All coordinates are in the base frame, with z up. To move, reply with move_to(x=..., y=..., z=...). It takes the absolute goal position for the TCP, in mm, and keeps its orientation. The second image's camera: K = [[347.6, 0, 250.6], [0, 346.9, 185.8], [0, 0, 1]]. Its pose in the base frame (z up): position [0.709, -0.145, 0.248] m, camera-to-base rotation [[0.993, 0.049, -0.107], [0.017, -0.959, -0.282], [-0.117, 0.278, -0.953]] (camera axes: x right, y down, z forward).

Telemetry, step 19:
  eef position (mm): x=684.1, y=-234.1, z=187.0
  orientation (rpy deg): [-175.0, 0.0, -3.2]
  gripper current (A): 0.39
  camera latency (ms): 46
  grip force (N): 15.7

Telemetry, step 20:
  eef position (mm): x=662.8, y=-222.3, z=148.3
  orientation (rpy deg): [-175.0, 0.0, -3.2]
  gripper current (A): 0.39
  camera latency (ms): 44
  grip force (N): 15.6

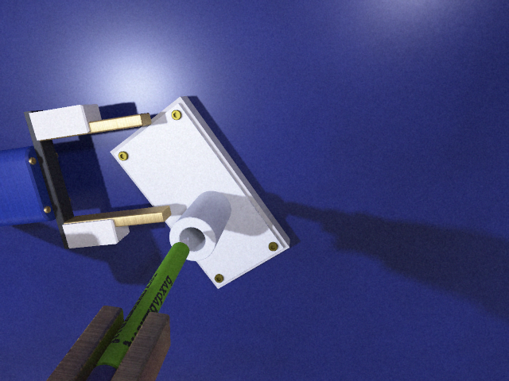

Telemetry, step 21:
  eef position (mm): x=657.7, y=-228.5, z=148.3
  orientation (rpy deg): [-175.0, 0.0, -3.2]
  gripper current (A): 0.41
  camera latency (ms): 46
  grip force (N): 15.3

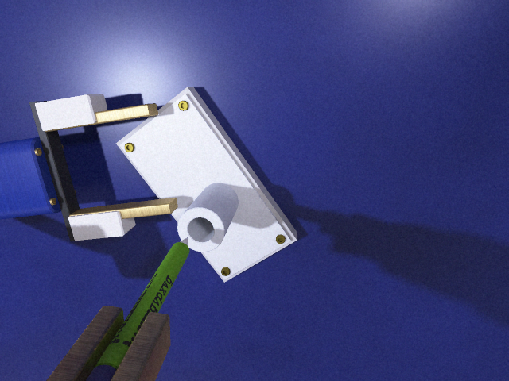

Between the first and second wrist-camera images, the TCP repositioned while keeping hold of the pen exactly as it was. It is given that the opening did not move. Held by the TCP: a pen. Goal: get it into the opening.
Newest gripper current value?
0.41 A
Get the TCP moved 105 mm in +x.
move_to(x=762.7, y=-228.5, z=148.3)
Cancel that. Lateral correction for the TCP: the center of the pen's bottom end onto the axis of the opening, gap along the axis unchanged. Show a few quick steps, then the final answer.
Now at x=657.7, y=-228.5, z=148.3
Move by x=4.5, y=0.2, z=0.0
x: 657.7 + 4.5 = 662.2
y: -228.5 + 0.2 = -228.3
z: 148.3 + 0.0 = 148.3
=> move_to(x=662.2, y=-228.3, z=148.3)
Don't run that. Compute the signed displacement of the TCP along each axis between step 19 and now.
x=-26.4, y=5.6, z=-38.7
